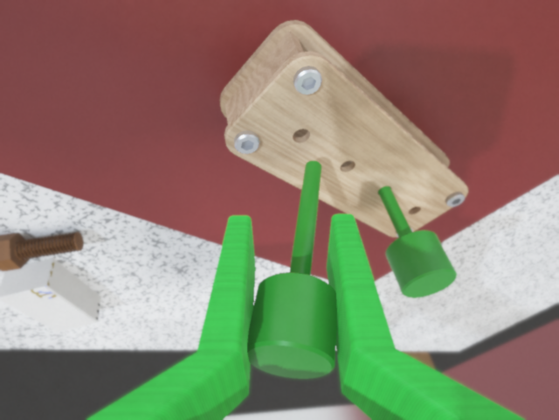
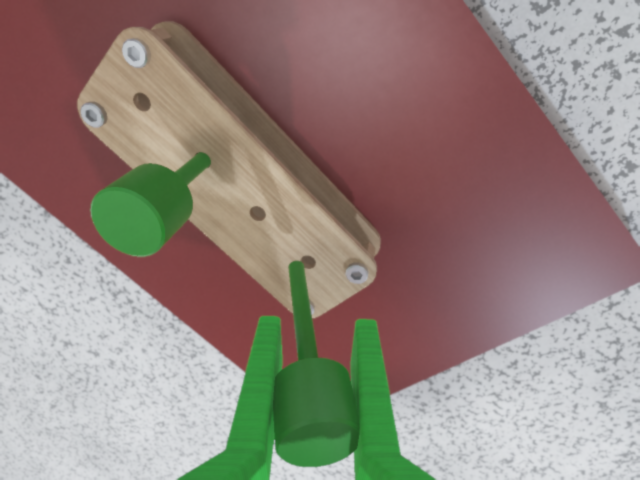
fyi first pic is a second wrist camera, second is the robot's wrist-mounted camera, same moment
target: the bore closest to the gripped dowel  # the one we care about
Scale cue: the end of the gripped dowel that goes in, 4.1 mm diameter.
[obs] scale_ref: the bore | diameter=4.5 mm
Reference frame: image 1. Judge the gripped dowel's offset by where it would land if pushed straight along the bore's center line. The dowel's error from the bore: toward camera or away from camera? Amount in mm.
Away from camera, 3.8 mm.

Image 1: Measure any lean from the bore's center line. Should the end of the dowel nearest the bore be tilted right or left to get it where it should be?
left

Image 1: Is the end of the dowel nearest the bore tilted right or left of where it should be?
right

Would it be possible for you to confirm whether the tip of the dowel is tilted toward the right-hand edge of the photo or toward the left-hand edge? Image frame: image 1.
It is tilted toward the right-hand edge.

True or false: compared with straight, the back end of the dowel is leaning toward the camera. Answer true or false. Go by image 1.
true

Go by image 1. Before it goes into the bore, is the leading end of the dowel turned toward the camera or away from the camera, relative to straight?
away

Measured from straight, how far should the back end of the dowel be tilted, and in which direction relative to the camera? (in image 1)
8.6°, away from the camera
